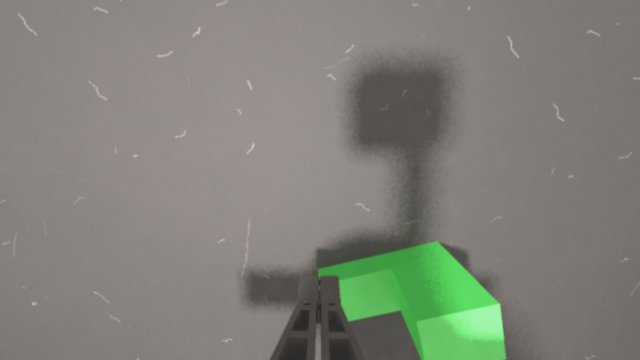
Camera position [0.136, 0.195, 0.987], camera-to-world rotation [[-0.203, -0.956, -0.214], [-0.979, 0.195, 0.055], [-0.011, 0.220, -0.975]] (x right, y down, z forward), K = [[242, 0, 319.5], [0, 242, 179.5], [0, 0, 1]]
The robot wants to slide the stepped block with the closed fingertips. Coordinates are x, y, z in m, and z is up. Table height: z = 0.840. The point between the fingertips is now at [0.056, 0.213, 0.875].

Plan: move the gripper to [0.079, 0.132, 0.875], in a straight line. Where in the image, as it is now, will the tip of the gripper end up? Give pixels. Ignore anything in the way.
[473, 215]

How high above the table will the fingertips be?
0.035 m

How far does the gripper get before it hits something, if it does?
All the way

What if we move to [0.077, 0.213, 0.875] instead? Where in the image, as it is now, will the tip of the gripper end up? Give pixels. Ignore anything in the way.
[310, 249]

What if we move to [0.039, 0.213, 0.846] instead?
[325, 279]
